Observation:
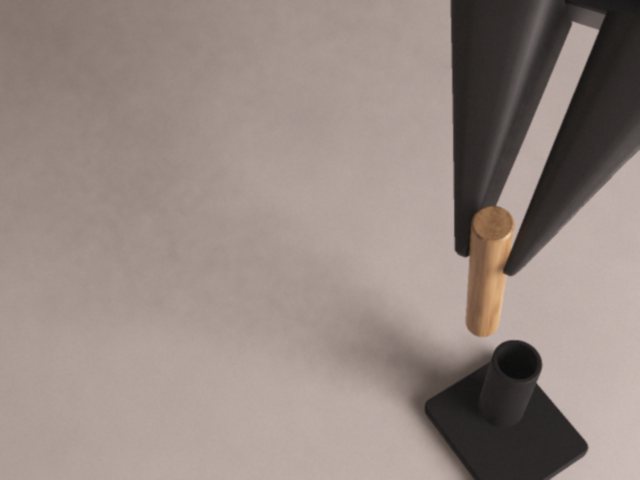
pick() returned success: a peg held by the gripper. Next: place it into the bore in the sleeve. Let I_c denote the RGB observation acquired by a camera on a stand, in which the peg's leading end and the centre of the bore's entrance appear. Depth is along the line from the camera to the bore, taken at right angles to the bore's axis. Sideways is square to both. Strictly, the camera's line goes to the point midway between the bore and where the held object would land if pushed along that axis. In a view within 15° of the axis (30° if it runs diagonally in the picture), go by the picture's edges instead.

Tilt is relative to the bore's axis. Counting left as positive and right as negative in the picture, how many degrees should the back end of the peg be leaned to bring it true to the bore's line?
-2.4°
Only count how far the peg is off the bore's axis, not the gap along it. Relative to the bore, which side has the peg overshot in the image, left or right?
Left
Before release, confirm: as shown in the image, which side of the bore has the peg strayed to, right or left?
Left
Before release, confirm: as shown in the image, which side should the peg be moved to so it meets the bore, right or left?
Right
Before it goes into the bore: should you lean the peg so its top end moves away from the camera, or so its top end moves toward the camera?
away
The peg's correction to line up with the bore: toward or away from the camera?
Toward
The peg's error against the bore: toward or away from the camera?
Away
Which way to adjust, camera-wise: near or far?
Near.
